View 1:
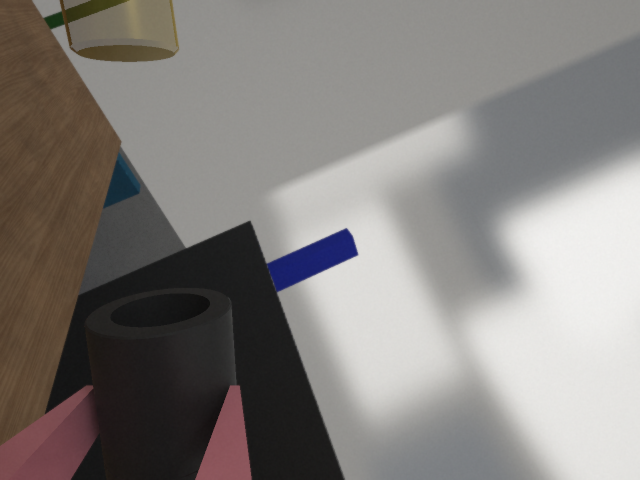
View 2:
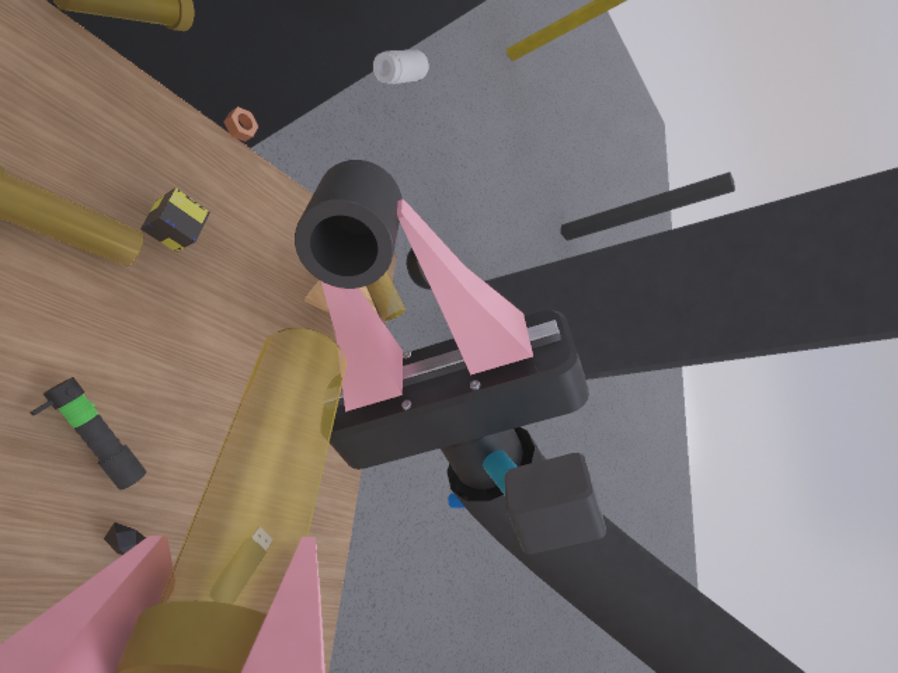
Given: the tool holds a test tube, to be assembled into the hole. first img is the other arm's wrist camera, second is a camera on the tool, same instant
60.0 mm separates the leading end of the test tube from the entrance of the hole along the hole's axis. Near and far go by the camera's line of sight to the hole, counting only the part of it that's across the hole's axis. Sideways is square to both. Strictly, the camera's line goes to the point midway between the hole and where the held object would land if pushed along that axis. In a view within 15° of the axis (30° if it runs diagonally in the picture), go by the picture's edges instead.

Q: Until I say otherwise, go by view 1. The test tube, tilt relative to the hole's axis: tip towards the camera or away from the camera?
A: away
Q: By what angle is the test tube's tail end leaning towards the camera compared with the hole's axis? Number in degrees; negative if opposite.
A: 3
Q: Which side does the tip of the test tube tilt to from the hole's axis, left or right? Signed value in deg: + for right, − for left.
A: 4
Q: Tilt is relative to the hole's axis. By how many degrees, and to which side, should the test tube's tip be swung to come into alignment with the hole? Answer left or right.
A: 4 degrees, left
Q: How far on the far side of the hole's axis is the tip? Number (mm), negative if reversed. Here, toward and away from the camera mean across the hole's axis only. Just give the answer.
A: -0.7
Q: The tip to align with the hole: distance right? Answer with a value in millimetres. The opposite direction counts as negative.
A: 1.8
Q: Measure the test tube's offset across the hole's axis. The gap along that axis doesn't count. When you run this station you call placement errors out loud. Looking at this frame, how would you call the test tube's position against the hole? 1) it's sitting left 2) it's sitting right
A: 1
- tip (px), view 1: (128, 54)
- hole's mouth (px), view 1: (162, 308)
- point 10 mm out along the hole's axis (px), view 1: (158, 270)
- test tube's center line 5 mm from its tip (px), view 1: (123, 29)
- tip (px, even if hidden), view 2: (305, 357)
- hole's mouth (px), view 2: (344, 246)
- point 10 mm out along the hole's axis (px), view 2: (339, 260)
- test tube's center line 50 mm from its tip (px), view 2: (250, 532)
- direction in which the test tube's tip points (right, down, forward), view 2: [0.02, -0.66, 0.75]
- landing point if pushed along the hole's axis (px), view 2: (342, 251)
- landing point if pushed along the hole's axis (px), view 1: (154, 310)
